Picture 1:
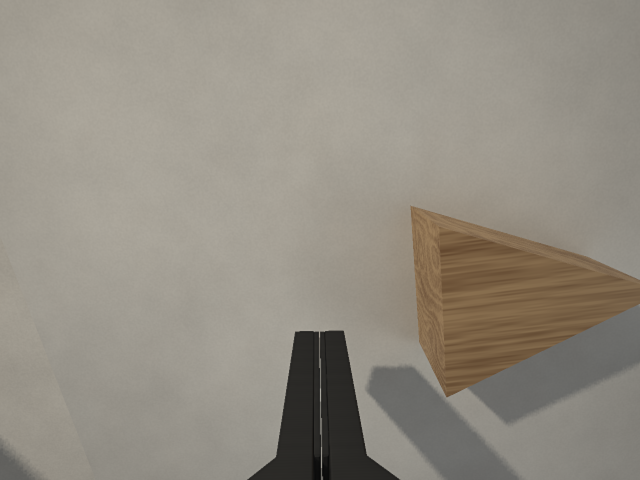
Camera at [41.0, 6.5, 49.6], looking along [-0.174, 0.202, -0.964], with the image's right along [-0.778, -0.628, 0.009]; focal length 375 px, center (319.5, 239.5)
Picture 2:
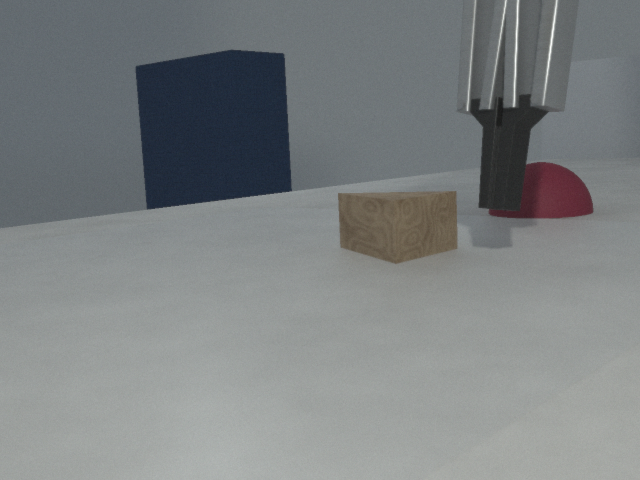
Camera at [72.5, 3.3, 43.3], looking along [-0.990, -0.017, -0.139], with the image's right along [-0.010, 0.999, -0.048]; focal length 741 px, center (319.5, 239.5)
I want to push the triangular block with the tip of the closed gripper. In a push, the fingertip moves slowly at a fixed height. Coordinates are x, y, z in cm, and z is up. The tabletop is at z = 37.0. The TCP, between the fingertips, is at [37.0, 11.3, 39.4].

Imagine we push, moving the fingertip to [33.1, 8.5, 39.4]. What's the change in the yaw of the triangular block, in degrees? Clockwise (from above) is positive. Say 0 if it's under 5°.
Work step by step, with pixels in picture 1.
The push goes from [319, 348] to [474, 354].
In picture 1, it goes mostly right.
The center of mass is at [491, 287]. Projected to the push's height, it's at [504, 298].
The push's line passes below the center of mass.
Pushing right, below the center of mass, turns it counterclockwise.
Answer: -27

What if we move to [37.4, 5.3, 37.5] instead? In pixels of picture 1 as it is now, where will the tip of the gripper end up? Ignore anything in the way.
[428, 176]

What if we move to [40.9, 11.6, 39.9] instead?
[204, 287]

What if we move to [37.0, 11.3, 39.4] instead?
[319, 348]
